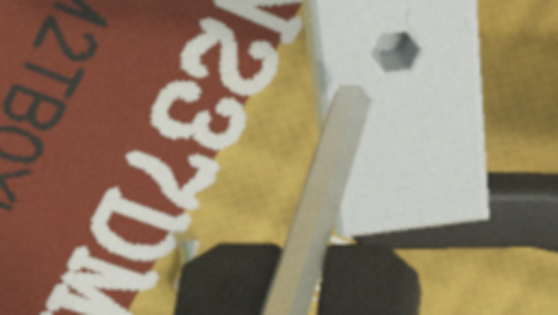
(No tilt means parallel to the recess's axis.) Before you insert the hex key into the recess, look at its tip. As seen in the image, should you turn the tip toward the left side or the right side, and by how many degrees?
The left side, 15.1 degrees

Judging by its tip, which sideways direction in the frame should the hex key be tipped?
Left

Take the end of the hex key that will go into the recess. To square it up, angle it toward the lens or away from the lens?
Toward the lens

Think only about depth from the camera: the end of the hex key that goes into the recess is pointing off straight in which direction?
Away from the camera

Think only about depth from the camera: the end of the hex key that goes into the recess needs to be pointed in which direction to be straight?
Toward the camera

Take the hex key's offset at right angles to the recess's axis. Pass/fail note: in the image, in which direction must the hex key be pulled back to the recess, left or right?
Right

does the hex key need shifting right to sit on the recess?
yes
